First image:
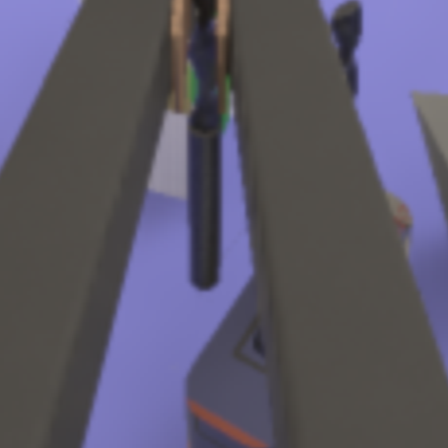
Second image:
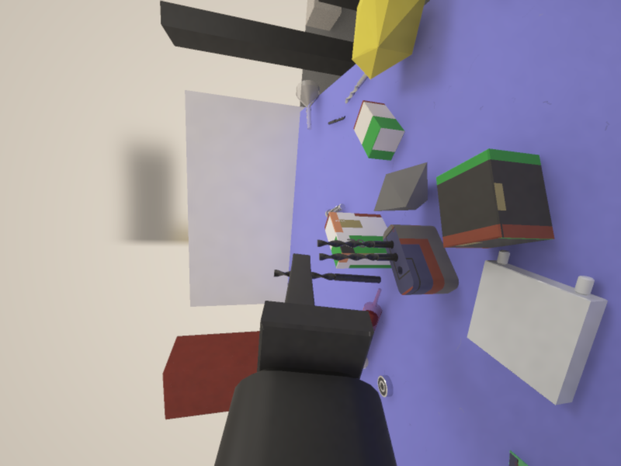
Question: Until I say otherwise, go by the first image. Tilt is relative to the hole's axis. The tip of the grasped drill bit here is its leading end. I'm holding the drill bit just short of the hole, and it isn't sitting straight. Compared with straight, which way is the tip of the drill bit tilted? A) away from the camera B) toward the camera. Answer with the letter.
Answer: B

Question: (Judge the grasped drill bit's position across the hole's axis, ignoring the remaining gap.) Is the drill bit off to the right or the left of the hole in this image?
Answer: The left

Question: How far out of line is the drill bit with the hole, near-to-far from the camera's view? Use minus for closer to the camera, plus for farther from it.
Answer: +4.3 mm
